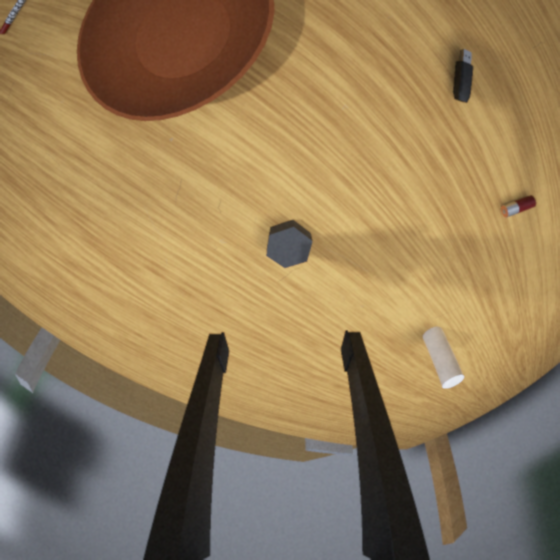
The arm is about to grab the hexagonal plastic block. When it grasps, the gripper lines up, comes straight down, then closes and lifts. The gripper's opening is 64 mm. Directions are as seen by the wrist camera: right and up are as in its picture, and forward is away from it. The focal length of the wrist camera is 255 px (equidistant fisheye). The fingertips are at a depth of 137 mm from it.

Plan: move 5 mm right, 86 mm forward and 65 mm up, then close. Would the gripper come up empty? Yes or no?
No

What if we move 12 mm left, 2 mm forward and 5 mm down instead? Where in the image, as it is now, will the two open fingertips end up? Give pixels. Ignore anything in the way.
(208, 348) and (320, 349)

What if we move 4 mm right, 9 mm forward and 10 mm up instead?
(236, 321) and (346, 319)

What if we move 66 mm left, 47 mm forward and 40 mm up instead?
(158, 273) and (236, 271)

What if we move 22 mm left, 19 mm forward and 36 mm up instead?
(198, 277) and (300, 275)

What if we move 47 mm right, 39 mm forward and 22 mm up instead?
(305, 297) and (391, 295)

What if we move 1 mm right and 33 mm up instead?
(227, 283) and (345, 281)

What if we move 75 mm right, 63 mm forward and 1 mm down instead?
(337, 323) and (407, 319)

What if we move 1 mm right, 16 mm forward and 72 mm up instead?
(233, 218) and (337, 217)
